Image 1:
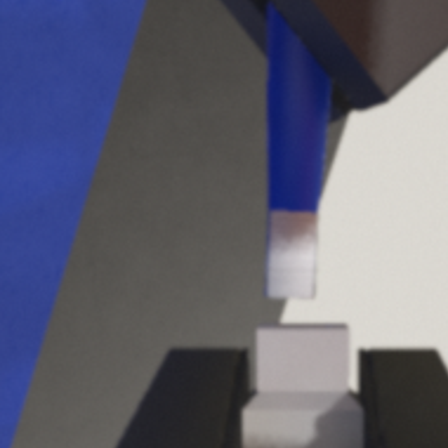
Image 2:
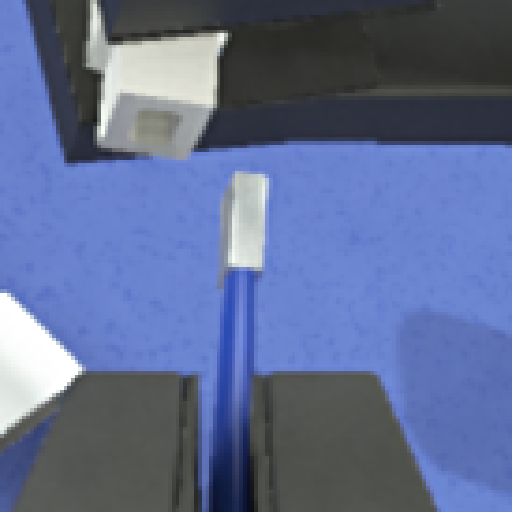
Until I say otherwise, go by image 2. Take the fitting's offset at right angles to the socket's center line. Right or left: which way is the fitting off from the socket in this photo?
It's off to the right.
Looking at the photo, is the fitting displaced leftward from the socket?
No
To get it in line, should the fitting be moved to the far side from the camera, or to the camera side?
To the camera side, 3.3 mm.
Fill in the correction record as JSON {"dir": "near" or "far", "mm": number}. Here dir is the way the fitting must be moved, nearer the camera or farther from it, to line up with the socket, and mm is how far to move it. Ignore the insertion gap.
{"dir": "near", "mm": 3.3}
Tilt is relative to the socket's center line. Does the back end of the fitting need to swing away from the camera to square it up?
Yes
